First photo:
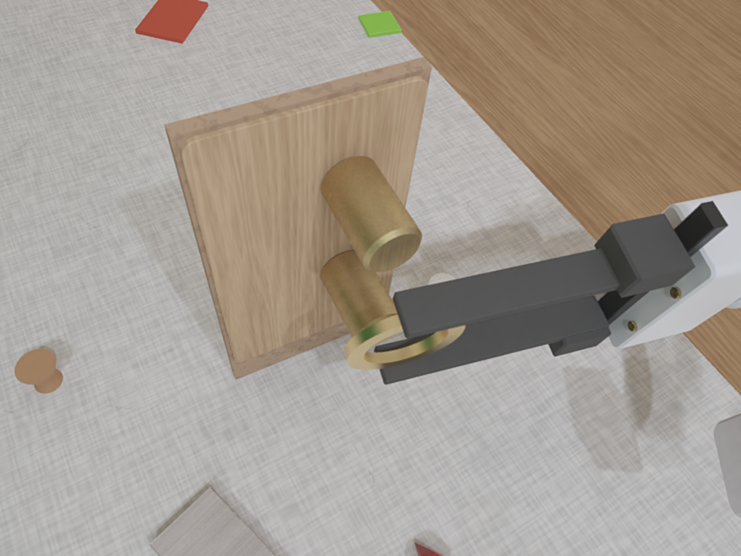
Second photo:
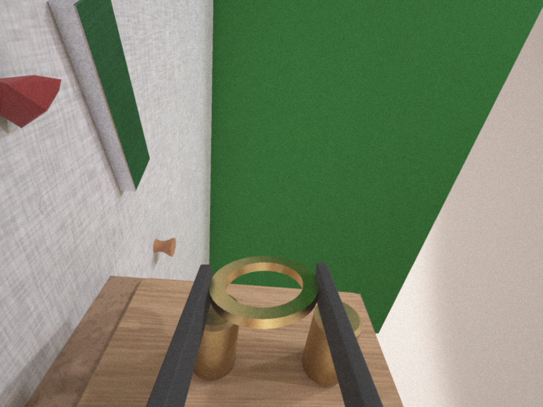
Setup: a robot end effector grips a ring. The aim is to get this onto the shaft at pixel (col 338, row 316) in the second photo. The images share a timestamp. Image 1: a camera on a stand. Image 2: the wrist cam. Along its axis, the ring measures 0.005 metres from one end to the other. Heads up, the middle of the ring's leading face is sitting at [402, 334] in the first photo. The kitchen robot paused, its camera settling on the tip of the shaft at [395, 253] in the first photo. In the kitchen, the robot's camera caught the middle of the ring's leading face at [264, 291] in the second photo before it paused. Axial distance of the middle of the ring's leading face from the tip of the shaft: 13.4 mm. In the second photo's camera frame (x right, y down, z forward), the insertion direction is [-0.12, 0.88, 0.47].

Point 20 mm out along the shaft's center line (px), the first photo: [423, 298]
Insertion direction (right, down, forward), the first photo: [-0.45, -0.76, 0.47]
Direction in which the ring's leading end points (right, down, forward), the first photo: [-0.28, -0.87, 0.42]
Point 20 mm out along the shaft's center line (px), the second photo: [348, 284]
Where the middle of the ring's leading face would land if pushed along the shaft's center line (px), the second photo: [261, 312]
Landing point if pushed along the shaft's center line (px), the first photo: [387, 307]

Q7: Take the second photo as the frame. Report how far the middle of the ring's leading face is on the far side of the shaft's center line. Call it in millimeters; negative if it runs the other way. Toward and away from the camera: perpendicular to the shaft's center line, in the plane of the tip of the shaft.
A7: -11.5

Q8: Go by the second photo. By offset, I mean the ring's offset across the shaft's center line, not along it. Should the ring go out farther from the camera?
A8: Yes

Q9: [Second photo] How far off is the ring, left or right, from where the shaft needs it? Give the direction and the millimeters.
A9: 35.6 mm left

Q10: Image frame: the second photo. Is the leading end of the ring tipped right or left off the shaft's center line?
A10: Right

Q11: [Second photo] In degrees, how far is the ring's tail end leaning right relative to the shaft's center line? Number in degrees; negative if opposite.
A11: -9

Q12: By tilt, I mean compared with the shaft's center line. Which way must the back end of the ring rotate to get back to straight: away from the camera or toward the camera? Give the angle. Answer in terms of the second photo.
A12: Toward the camera, 8°
